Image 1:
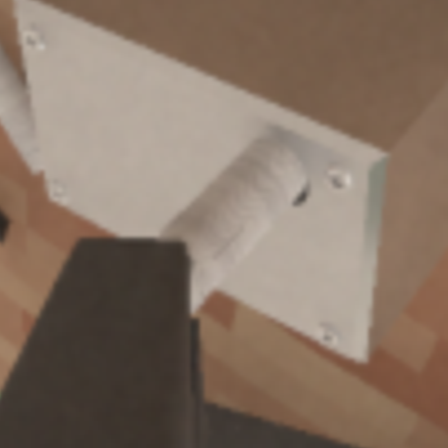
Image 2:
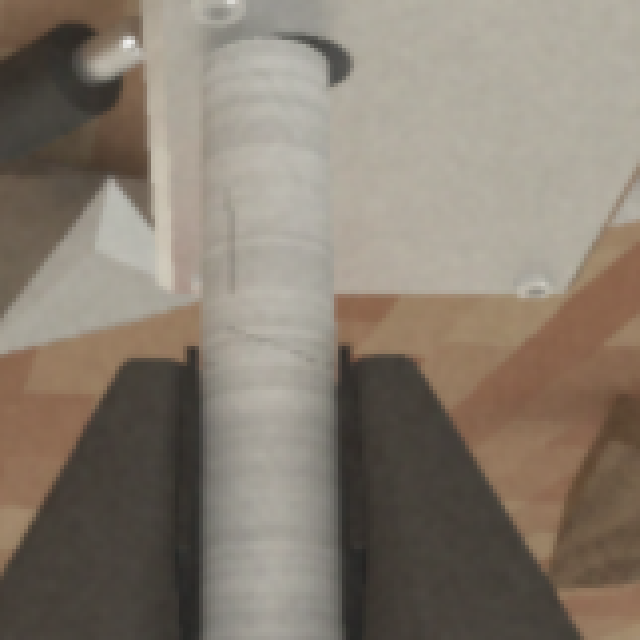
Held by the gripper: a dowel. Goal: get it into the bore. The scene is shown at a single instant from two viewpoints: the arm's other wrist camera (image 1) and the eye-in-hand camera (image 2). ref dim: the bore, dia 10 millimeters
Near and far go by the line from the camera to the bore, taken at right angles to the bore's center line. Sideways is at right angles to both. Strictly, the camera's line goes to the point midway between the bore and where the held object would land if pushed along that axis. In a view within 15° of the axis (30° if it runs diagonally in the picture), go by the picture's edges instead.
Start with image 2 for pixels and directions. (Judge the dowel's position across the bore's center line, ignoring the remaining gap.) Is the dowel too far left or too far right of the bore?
left
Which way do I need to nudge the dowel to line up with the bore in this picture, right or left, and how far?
Right, 1.8 mm
